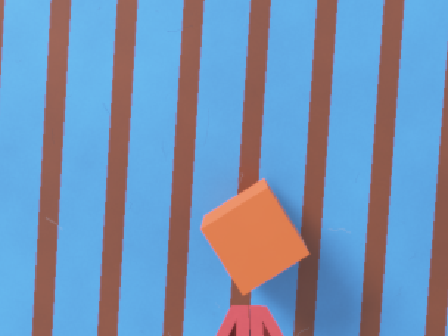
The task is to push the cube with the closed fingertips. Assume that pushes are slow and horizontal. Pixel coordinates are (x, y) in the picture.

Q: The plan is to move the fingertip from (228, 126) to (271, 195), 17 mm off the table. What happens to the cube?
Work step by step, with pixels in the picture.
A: In the picture, it goes mostly down.
The center of mass is at (254, 233).
The push's line passes right of the center of mass.
Pushing down, right of the center of mass, turns it clockwise.
Answer: It slides, and turns clockwise by about 35° (seen from above).
